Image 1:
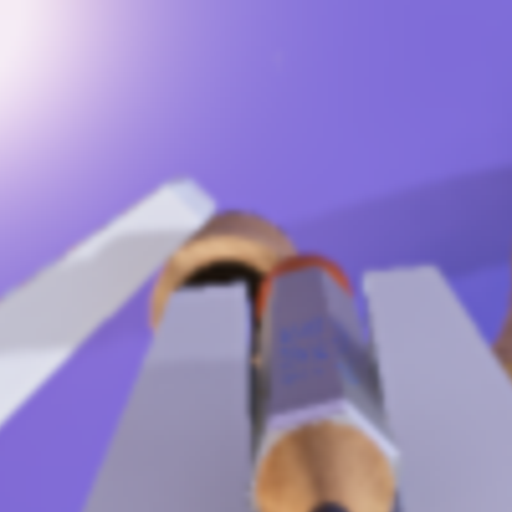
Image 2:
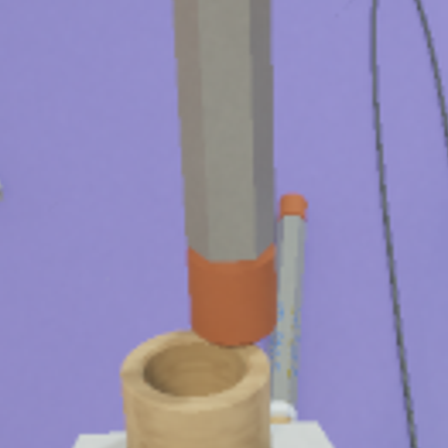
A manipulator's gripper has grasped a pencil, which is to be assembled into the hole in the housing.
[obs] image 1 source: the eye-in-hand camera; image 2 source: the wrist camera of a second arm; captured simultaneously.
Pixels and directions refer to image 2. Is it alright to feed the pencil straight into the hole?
Not yet. Shift the pencil 5 mm left and 7 mm toward the camera. Then push it straight in.
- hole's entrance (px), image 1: (227, 312)
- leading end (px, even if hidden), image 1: (306, 298)
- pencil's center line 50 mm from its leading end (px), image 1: (313, 368)
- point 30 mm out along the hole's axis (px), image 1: (220, 352)
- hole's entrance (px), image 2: (194, 365)
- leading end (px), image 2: (234, 329)
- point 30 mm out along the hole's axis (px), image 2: (180, 114)
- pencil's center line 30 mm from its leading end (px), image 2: (224, 83)
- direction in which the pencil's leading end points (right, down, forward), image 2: [0.02, 0.81, 0.58]
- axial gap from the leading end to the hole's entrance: 0 mm
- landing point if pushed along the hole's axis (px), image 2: (234, 330)
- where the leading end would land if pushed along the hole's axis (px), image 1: (305, 297)
